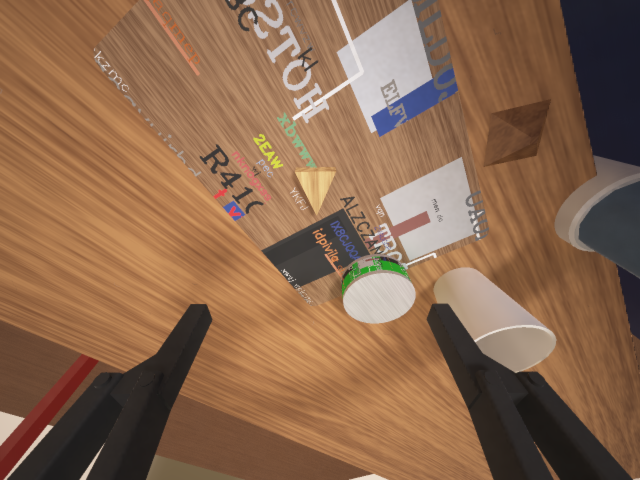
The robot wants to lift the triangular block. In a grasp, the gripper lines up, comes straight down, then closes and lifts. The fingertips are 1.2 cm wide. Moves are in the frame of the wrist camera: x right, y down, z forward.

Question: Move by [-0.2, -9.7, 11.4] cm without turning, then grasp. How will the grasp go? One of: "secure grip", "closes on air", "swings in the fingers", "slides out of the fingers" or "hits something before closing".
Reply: secure grip

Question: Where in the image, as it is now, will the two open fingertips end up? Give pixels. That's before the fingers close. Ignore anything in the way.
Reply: [262, 175] and [371, 175]

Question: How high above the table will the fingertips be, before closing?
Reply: 0.7 cm

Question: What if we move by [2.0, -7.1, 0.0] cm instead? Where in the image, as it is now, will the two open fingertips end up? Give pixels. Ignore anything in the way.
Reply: [252, 164] and [471, 164]

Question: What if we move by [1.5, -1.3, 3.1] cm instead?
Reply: [258, 275] and [430, 275]

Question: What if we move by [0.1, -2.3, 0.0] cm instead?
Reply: [211, 264] and [430, 264]

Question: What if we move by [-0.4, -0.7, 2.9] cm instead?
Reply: [225, 286] and [400, 285]

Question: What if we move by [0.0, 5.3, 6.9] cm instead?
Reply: [251, 353] and [387, 353]

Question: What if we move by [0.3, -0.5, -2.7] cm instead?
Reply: [183, 320] and [470, 319]

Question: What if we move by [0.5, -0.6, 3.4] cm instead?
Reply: [242, 286] and [411, 286]

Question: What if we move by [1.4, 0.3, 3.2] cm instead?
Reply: [257, 301] and [428, 301]
